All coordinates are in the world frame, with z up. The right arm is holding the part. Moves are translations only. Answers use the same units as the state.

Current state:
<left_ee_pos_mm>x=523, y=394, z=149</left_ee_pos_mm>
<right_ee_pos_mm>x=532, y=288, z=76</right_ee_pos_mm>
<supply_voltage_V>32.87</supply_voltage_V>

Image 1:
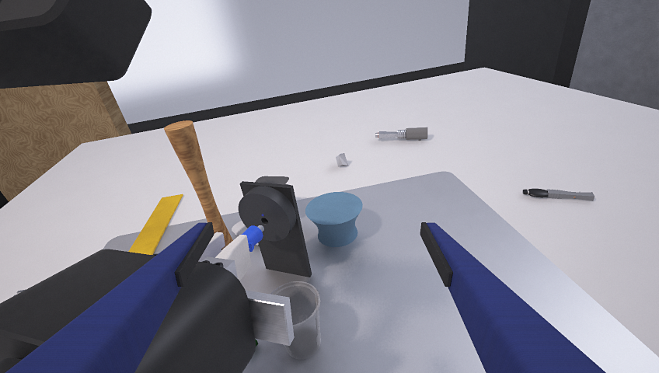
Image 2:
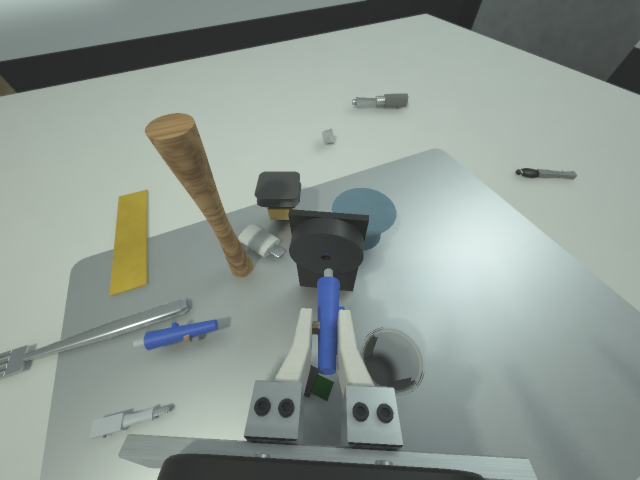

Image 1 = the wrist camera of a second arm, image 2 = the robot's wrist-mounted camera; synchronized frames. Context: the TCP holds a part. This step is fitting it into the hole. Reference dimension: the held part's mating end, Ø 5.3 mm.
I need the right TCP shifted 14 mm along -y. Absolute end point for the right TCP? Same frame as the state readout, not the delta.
x=532, y=274, z=76
